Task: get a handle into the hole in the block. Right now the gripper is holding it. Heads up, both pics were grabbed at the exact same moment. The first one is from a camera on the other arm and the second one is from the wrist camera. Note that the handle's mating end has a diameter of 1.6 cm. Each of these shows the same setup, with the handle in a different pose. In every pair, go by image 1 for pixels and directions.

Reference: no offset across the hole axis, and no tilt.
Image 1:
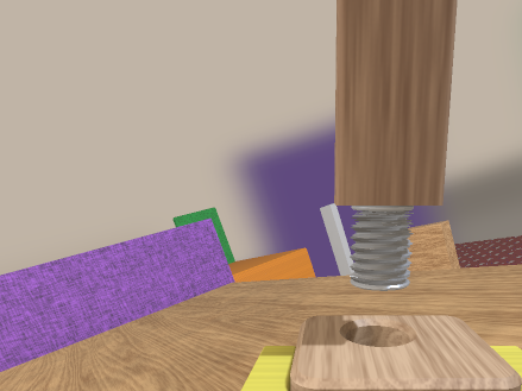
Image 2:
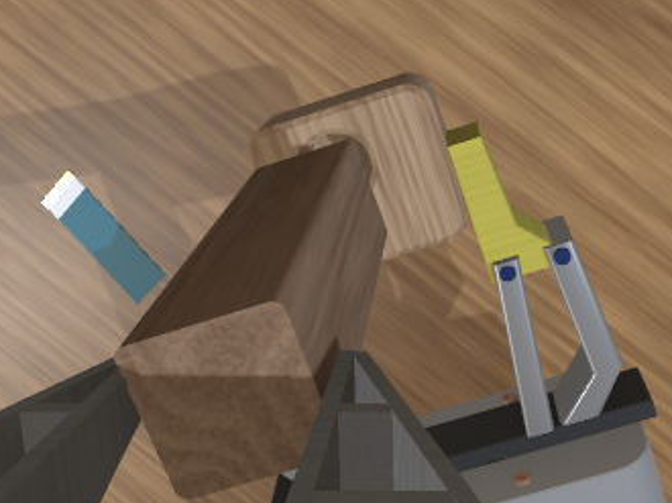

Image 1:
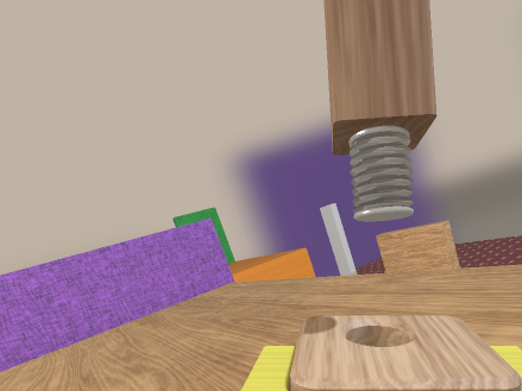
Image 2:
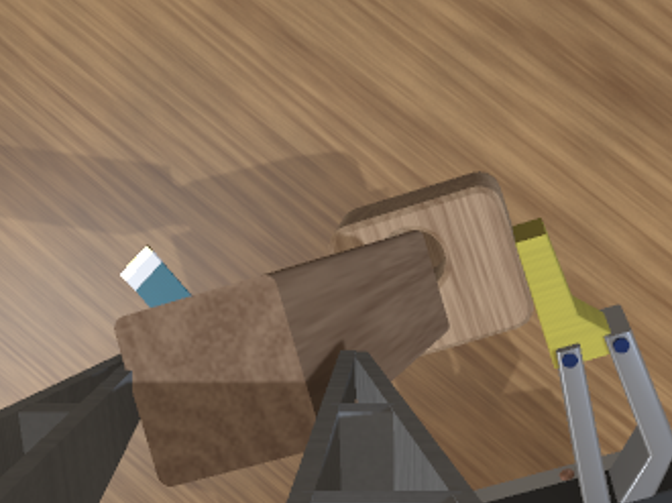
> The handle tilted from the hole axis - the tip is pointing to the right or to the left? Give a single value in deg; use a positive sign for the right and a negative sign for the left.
+6

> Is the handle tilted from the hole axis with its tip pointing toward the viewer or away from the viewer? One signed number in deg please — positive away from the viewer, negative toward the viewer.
-12

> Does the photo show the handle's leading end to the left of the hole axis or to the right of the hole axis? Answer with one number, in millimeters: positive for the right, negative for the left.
0
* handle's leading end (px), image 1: [383, 217]
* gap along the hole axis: 30 mm

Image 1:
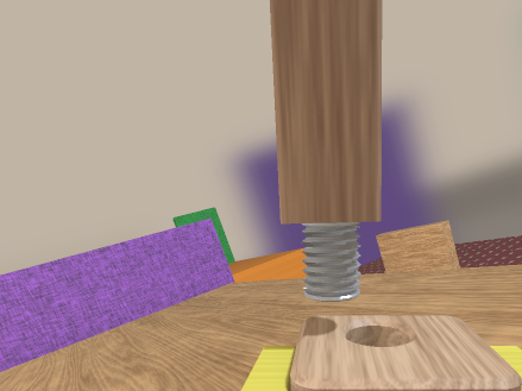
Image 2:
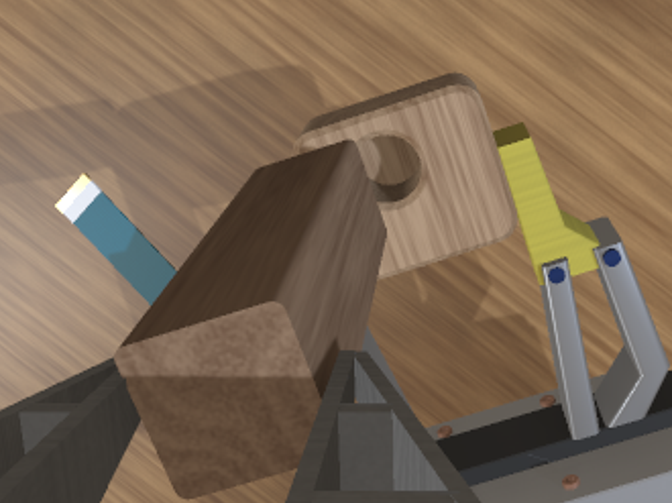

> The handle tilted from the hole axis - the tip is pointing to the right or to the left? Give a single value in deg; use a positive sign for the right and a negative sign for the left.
+1

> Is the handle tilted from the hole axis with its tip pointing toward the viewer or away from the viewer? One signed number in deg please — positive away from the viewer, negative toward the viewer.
0

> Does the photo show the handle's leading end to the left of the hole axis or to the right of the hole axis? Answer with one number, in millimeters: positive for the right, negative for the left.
-13
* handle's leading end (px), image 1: [332, 294]
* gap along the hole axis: 9 mm

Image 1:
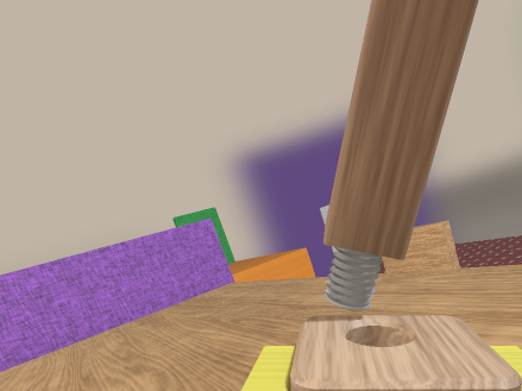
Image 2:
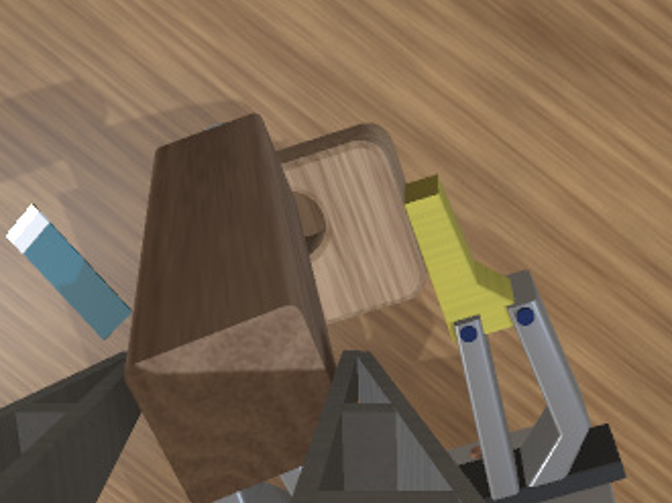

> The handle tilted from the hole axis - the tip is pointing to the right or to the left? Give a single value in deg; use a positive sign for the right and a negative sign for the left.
-12

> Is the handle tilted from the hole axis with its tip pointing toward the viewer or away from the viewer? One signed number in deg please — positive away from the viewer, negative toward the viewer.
+7

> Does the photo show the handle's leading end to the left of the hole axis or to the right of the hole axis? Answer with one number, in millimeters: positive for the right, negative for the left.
-9
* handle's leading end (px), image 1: [347, 300]
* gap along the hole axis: 2 mm

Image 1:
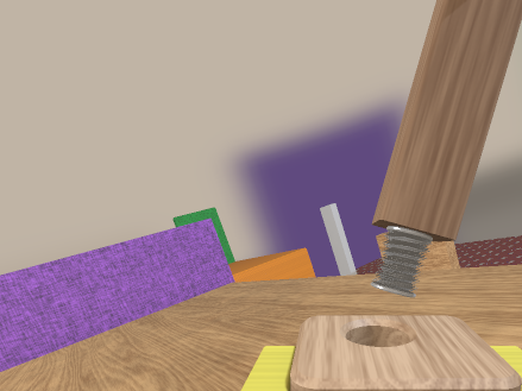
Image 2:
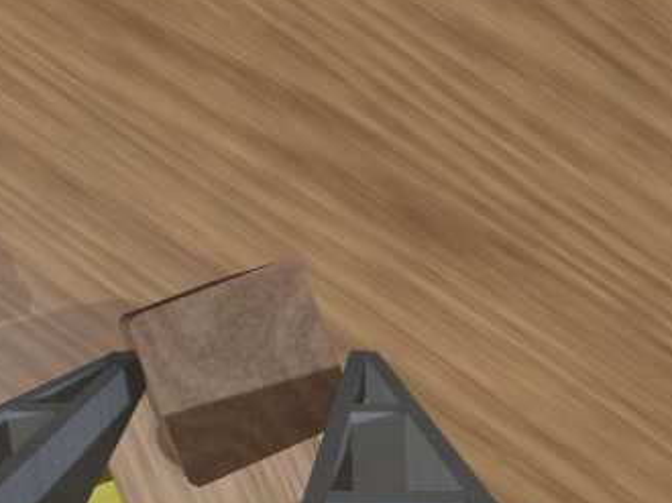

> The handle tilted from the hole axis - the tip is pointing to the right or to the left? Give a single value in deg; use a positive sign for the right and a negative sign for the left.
-14

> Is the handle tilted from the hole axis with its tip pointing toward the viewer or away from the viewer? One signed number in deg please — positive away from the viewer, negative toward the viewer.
-11

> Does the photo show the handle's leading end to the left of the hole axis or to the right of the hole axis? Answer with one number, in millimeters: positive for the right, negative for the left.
+4
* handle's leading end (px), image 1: [392, 291]
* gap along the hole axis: 5 mm

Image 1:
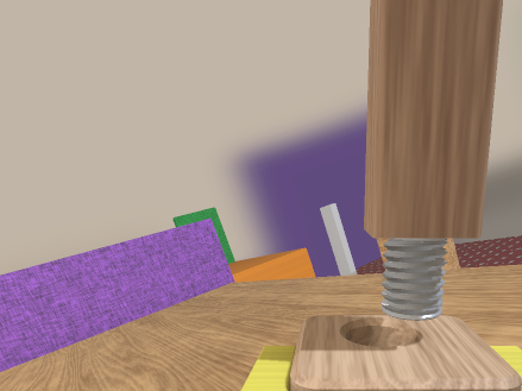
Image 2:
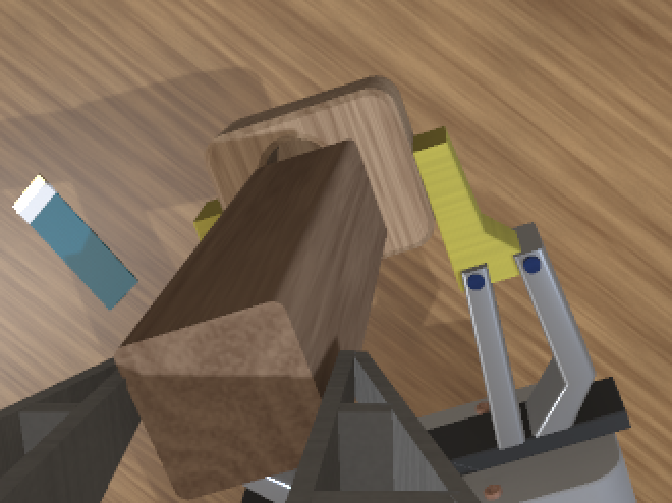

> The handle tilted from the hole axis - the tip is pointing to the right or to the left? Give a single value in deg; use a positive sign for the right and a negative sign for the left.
0

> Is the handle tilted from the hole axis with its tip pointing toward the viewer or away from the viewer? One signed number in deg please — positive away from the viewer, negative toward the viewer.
0

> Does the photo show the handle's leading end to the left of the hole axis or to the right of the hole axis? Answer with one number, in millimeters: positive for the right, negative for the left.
+8
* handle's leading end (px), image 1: [411, 311]
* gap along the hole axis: 7 mm
